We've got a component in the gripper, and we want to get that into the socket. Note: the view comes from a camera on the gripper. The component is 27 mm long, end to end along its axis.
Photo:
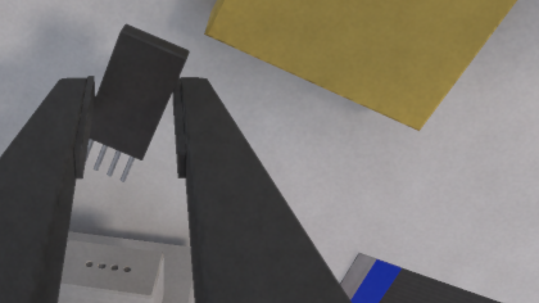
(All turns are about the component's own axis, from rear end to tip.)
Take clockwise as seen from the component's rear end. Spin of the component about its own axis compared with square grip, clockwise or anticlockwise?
clockwise
